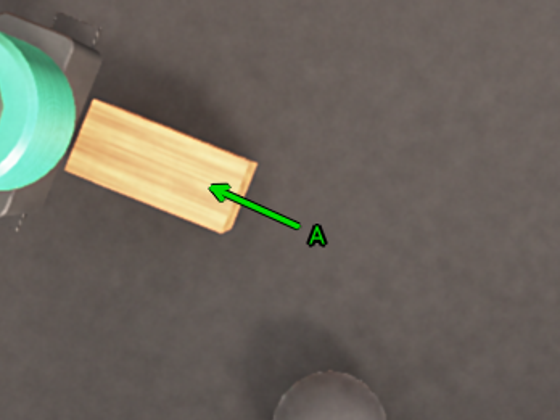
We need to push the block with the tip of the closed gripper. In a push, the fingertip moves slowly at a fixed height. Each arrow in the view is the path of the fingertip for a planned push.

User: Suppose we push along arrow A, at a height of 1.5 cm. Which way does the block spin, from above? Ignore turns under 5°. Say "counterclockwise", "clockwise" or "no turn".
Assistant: no turn
